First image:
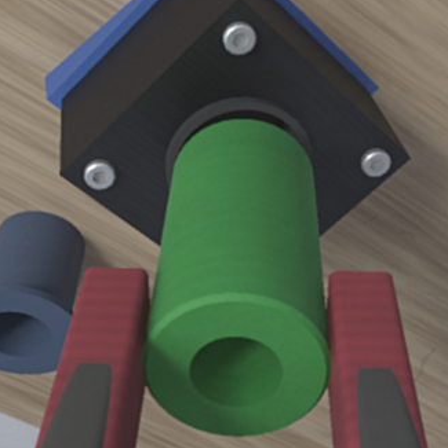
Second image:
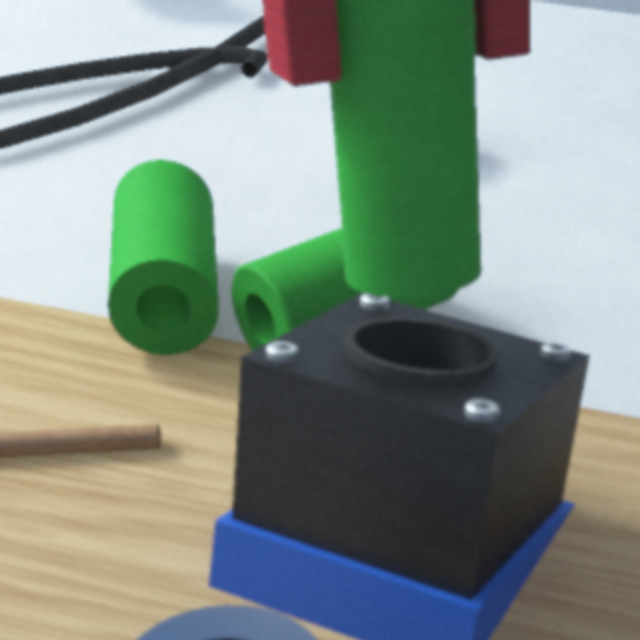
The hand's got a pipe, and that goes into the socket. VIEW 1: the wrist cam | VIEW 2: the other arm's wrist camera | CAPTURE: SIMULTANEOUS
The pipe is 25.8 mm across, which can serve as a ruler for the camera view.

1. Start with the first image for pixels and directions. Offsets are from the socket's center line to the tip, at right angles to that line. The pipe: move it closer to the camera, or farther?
Farther

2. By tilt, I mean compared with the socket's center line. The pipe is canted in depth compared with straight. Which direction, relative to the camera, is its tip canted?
Away from the camera

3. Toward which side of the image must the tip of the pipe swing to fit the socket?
Left

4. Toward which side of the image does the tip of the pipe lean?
Right
